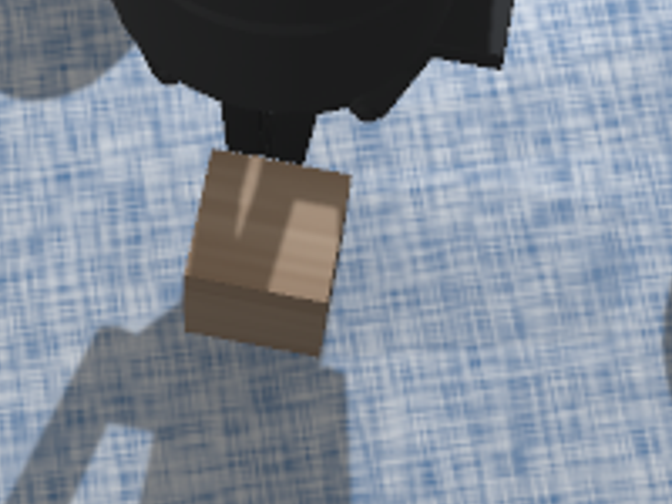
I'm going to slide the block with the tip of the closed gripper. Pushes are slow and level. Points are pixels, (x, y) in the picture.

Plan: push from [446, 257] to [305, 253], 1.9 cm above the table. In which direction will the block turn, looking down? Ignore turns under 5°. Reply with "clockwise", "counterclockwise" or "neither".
neither
